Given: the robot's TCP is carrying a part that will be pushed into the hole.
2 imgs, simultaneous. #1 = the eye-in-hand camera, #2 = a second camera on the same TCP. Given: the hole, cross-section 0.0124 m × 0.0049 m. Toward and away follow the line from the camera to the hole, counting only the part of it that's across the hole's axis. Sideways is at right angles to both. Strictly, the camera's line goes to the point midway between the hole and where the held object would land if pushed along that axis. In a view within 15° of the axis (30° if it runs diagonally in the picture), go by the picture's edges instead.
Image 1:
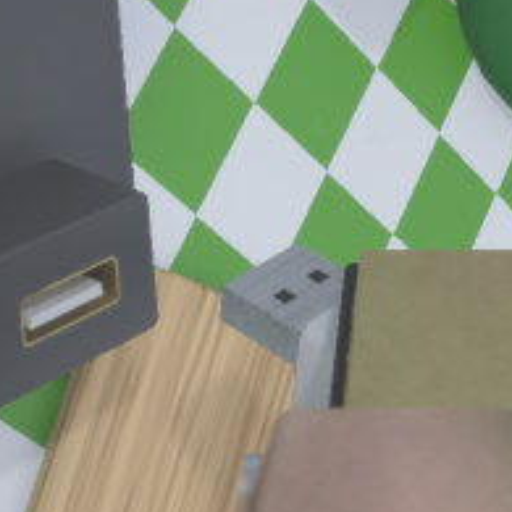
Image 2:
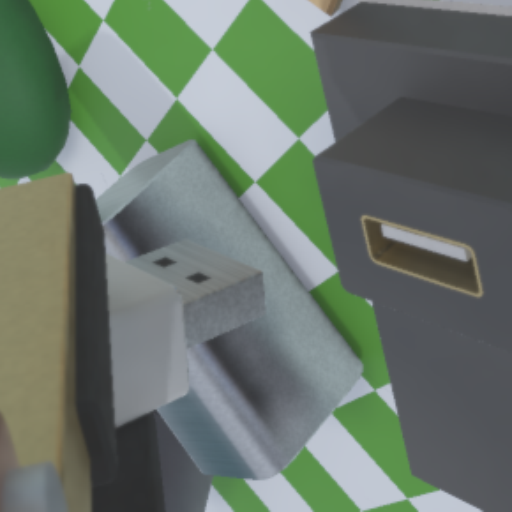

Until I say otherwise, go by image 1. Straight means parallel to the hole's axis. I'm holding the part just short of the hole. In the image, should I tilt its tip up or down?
Down

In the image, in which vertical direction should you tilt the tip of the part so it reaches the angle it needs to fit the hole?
Down

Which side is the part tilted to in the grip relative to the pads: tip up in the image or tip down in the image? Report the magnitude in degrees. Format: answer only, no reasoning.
Up, 11 deg

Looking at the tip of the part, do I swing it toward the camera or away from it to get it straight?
Away

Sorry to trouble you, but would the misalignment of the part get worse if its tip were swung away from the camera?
No

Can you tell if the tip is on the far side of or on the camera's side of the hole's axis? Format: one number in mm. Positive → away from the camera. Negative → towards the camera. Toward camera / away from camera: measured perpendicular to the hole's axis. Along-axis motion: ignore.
11.8

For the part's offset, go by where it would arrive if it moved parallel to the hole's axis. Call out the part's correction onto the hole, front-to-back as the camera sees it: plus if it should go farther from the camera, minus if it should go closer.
-11.8 mm
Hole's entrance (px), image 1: [70, 300]
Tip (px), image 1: [257, 279]
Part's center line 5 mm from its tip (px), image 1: [294, 301]
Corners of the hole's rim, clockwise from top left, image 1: [20, 302], [114, 257], [118, 299], [25, 345]
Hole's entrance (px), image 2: [419, 254]
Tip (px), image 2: [225, 274]
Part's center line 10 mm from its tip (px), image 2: [149, 305]
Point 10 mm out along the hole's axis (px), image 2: [357, 307]
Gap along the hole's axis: 12.3 mm
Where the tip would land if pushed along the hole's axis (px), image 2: [301, 218]
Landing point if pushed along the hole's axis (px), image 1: [177, 247]

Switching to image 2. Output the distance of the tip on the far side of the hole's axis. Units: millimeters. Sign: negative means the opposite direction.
11.7
